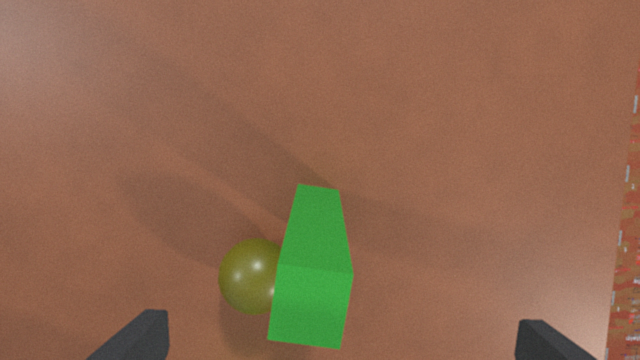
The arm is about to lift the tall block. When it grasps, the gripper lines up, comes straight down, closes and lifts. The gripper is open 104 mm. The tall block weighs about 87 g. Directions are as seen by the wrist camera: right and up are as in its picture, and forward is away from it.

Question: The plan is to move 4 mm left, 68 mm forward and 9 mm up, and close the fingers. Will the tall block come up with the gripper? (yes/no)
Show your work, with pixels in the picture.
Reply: Open fingertips: [213, 256] and [436, 262]
Their height above the table: 77 mm
Way in: clear.
The fingers overlap it by 47 mm from their tips.
Width at the pads: 26 mm
Once gripped, the pads press on it head-on.
Weight: about 87 g
Center of mass: [313, 243], 2 mm horizontally from the middle of where it's gripped
The pads can hold that.
Answer: yes

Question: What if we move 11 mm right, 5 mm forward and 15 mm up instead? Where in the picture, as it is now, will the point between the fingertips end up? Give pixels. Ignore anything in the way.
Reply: [378, 278]

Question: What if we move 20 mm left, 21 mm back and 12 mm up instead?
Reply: [264, 316]

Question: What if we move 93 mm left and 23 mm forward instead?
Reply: [78, 308]

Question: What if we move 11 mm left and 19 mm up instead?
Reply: [305, 268]

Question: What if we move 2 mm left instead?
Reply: [336, 333]

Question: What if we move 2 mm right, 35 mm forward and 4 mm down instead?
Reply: [343, 308]

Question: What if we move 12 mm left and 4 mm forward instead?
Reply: [304, 326]
